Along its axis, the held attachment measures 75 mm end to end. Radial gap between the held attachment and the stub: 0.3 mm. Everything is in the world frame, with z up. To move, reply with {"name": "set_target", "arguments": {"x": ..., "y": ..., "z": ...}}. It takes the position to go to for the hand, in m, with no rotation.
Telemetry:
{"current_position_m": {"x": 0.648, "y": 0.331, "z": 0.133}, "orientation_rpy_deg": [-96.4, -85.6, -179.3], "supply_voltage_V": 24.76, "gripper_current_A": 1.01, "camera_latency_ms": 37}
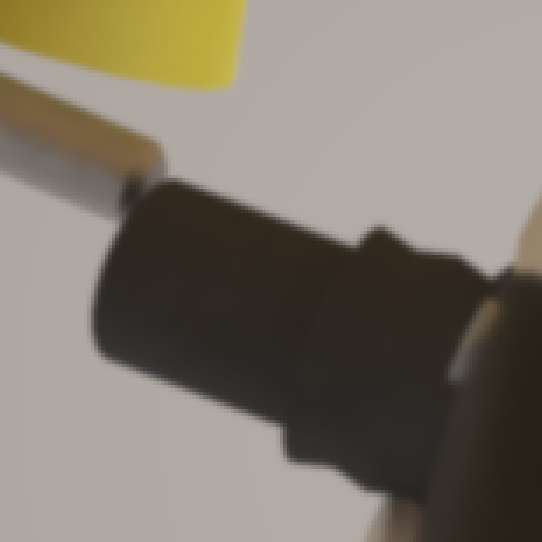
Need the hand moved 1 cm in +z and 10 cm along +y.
{"name": "set_target", "arguments": {"x": 0.648, "y": 0.431, "z": 0.143}}
